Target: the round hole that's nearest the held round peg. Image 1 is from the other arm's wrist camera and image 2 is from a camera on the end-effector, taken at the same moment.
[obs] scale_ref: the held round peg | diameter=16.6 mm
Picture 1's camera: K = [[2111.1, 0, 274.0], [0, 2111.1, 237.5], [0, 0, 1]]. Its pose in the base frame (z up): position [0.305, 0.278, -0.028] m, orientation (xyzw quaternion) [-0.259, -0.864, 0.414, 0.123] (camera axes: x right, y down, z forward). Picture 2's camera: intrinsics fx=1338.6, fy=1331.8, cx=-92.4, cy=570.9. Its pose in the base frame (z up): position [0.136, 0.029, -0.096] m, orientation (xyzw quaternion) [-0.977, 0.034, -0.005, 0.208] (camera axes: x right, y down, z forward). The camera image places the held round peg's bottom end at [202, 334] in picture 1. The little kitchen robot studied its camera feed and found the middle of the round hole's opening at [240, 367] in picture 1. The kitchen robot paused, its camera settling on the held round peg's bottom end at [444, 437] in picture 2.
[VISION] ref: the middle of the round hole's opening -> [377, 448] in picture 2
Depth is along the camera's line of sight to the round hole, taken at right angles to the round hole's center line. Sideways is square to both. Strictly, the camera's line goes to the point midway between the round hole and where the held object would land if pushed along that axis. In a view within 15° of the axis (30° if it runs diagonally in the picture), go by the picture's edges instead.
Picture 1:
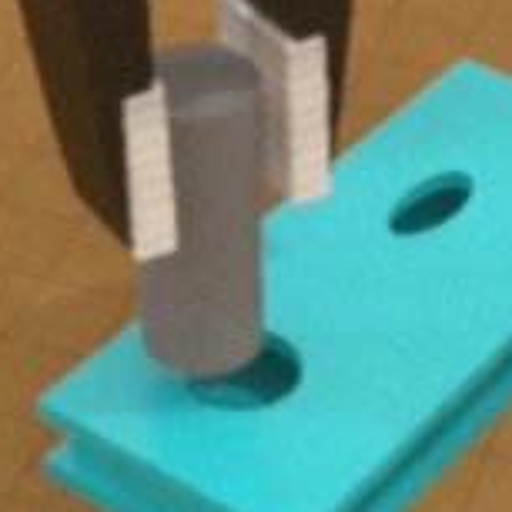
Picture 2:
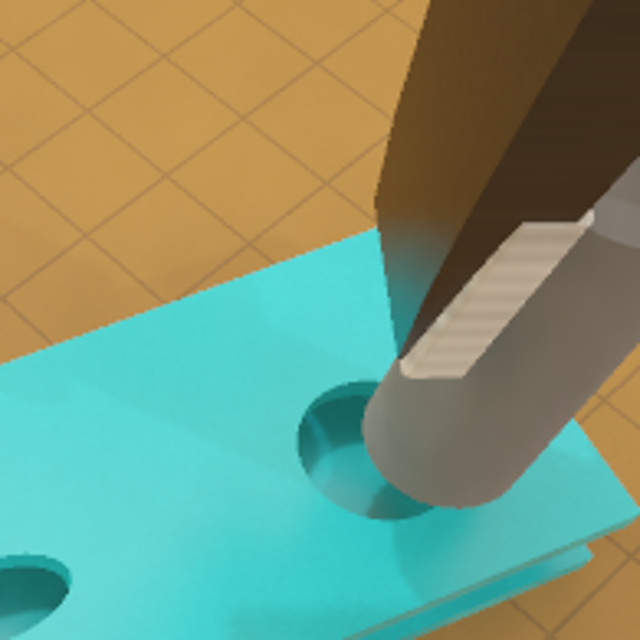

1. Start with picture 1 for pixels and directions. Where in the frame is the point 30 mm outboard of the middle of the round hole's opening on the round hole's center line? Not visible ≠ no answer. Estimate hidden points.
[237, 194]
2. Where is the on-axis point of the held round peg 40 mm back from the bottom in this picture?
[194, 90]
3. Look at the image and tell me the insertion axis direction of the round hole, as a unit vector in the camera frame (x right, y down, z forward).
[0.00, 0.78, 0.63]
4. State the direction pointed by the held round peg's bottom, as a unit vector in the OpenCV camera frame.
[0.00, 0.78, 0.62]
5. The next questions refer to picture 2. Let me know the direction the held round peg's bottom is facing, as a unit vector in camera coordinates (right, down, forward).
[0.00, 0.40, 0.91]
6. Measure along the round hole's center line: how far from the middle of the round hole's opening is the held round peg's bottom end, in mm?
6 mm
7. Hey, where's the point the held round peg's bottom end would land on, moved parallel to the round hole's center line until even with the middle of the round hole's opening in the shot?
[422, 466]
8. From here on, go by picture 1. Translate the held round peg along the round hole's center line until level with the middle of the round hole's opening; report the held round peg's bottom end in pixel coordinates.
[203, 369]
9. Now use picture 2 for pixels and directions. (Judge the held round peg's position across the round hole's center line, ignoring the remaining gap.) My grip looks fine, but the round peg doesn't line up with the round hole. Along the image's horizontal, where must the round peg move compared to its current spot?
To the left of it.
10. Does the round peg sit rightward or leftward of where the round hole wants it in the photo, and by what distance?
Rightward, 5 mm
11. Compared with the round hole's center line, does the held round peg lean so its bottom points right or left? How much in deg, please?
0 degrees
